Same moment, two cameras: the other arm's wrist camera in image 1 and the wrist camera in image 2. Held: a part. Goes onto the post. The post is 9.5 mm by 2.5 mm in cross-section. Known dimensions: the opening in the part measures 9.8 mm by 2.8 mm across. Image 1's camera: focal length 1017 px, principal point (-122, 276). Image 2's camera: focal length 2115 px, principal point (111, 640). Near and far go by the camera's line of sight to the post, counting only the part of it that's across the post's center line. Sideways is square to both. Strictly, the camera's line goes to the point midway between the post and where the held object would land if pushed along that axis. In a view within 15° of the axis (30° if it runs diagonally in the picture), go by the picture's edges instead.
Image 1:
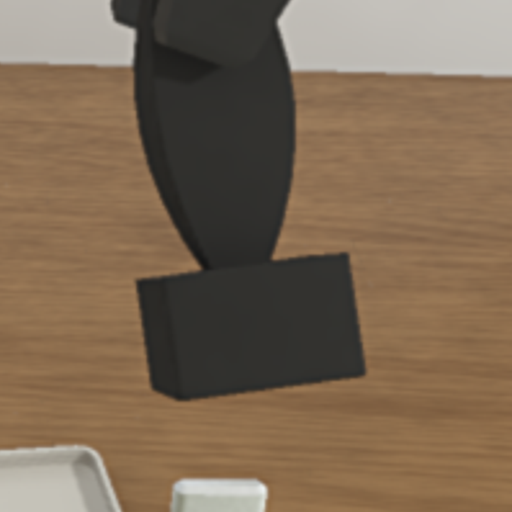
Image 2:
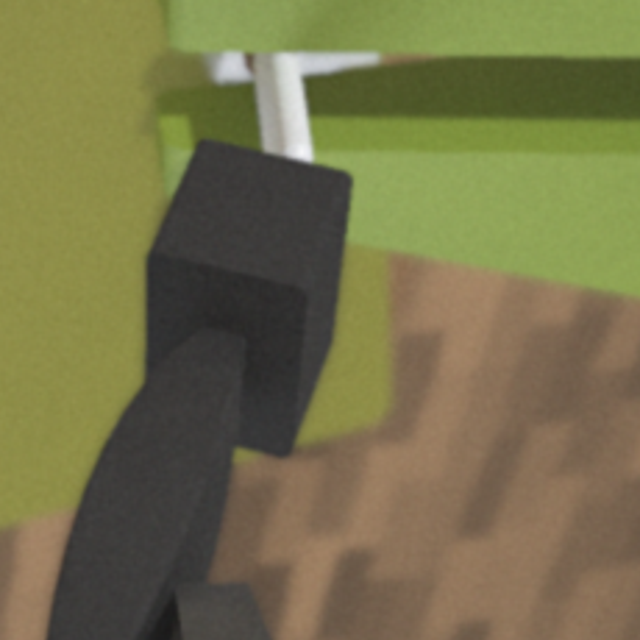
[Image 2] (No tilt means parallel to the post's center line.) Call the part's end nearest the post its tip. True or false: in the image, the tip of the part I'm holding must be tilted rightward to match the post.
False
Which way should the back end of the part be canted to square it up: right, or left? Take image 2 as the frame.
It should be canted right.
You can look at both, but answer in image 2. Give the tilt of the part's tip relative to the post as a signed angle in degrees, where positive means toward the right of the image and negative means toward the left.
+21°
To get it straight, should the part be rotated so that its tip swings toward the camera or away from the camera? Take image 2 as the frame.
Away from the camera
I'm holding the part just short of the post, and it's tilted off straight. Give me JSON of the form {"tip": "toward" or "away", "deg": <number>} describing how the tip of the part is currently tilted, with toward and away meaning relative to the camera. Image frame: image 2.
{"tip": "toward", "deg": 5}
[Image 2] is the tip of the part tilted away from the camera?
no
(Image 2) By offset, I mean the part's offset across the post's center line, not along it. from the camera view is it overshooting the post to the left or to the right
to the left
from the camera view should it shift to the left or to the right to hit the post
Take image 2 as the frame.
to the right
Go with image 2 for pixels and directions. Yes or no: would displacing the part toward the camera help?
No
